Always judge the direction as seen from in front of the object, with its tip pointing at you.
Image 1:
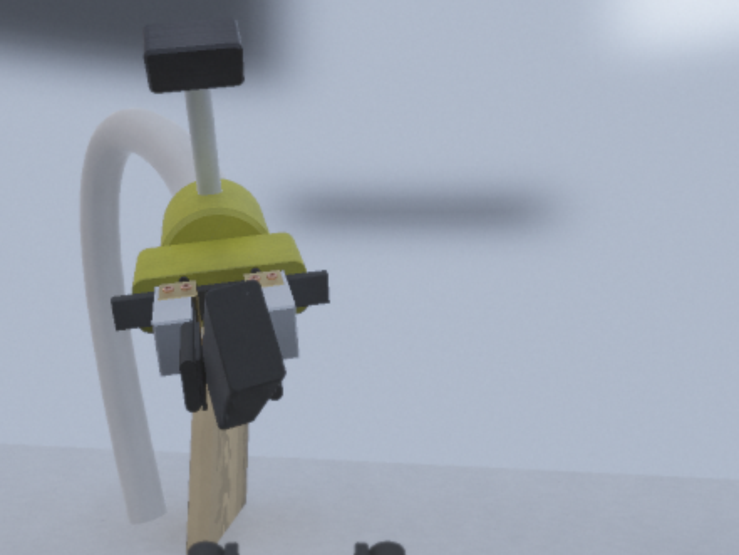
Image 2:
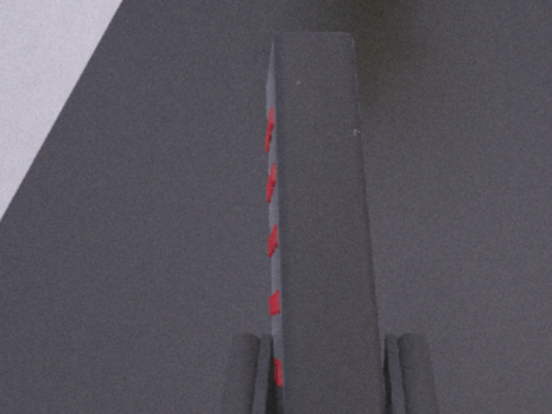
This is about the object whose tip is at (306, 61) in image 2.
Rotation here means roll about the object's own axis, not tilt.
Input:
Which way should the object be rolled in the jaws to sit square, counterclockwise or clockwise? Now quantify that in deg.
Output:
8° clockwise
